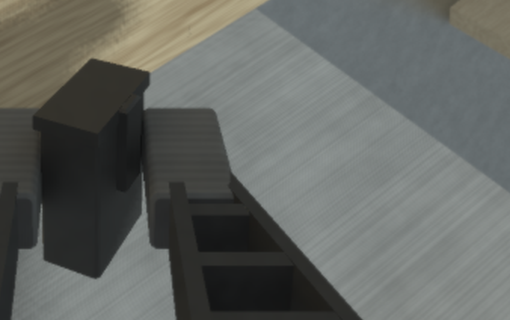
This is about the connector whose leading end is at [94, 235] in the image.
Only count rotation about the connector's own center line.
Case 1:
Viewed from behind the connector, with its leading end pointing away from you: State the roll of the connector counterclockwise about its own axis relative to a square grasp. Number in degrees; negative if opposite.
-26
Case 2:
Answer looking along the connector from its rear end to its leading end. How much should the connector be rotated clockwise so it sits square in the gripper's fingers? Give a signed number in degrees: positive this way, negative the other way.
-26
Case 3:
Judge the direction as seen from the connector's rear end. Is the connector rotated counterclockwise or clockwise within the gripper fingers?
Clockwise
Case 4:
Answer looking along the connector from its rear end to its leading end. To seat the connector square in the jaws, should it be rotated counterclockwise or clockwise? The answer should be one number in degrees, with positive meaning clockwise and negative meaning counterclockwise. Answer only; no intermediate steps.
-26
